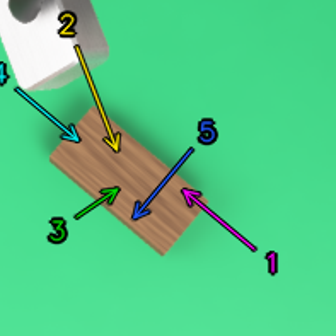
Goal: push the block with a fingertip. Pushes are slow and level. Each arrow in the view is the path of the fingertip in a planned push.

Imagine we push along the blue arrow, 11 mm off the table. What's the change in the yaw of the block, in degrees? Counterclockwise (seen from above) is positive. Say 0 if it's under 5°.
-41
